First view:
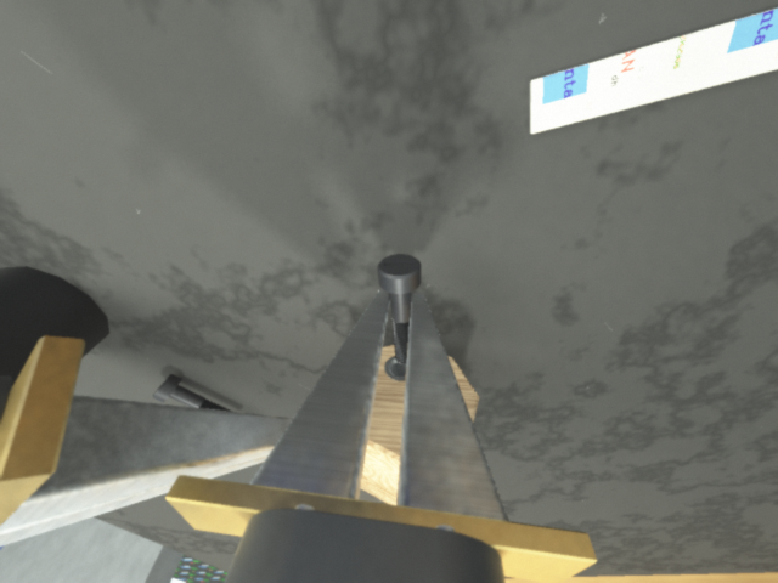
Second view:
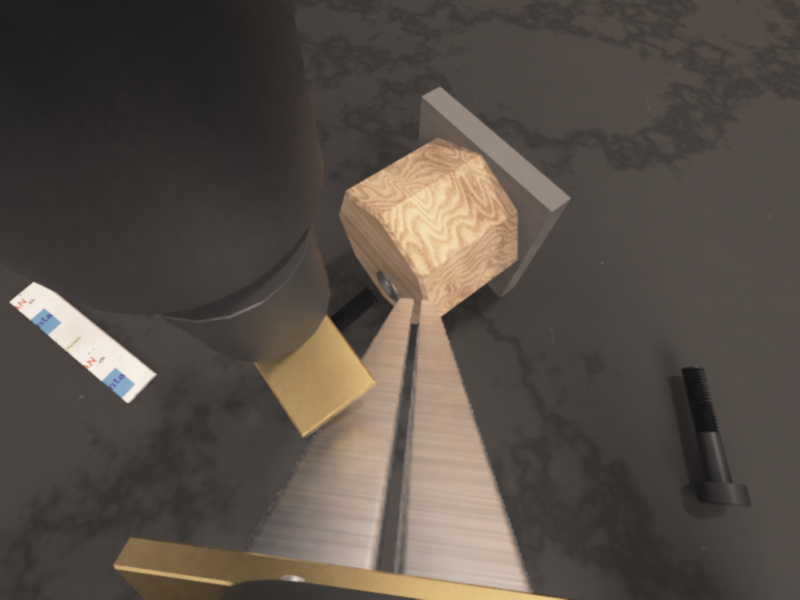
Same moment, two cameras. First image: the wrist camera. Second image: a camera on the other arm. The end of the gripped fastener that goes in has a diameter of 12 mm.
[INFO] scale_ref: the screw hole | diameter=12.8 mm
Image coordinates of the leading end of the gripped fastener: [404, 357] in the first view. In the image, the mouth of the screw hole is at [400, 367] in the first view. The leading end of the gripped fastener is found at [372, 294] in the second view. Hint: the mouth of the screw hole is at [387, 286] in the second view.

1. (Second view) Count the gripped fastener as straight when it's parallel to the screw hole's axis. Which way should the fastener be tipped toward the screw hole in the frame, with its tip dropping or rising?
dropping
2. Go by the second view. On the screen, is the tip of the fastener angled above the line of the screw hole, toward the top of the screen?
Yes
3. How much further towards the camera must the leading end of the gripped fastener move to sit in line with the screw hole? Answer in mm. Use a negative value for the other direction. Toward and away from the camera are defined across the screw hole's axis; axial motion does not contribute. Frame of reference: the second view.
1
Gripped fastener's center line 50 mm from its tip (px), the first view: [401, 300]
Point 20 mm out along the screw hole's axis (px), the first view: [402, 347]
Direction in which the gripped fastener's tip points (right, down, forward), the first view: [0.06, 0.78, 0.62]
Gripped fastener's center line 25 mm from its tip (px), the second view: [341, 320]
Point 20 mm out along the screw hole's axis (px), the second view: [360, 305]
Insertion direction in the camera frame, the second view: [0.79, -0.55, 0.26]
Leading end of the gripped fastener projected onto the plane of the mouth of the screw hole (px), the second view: [385, 285]
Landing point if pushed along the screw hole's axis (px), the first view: [402, 367]
